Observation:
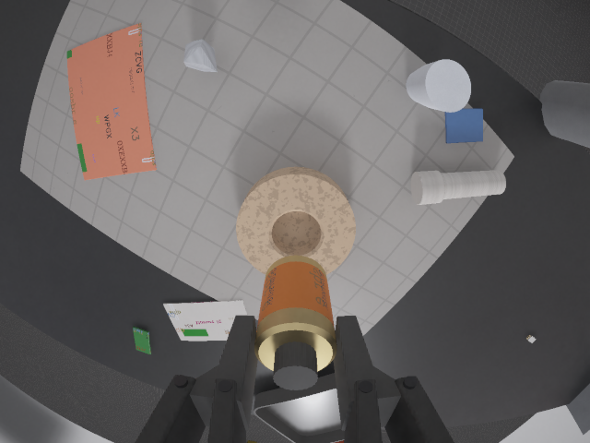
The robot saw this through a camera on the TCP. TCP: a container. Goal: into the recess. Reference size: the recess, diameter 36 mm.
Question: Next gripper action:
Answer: It's lined up and straight, so slide it straight in.
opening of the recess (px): (296, 235)
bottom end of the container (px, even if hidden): (296, 279)
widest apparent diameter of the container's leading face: 54 px
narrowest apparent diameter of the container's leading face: 44 px
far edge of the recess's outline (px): (296, 256)
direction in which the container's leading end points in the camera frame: [0.01, -0.41, 0.91]
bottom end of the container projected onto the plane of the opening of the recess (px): (296, 235)
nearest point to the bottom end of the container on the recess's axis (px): (296, 279)
